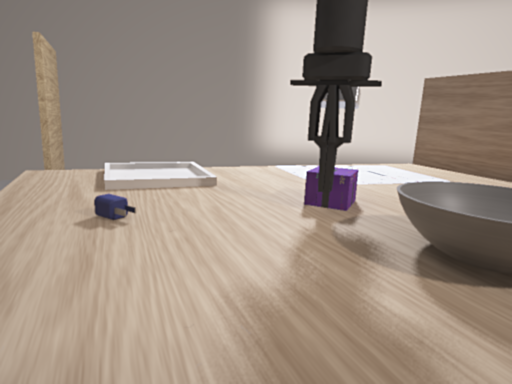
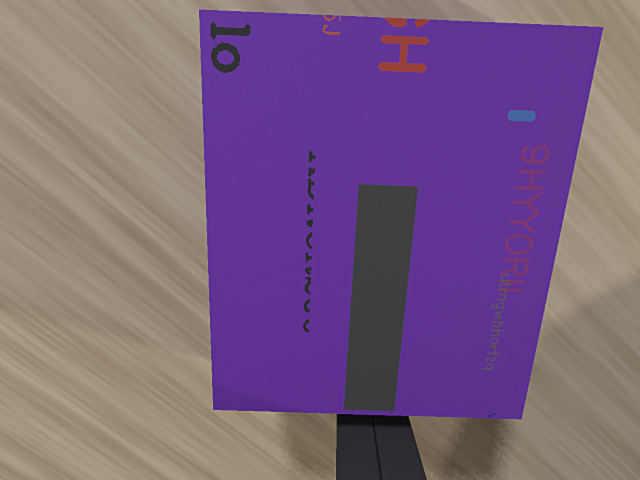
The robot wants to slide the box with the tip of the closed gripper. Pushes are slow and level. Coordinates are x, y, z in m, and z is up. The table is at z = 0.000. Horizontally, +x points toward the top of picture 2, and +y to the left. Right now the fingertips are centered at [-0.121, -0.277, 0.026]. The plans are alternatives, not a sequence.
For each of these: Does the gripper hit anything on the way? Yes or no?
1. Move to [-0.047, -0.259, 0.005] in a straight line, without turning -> Yes
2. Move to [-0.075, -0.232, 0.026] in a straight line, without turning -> Yes
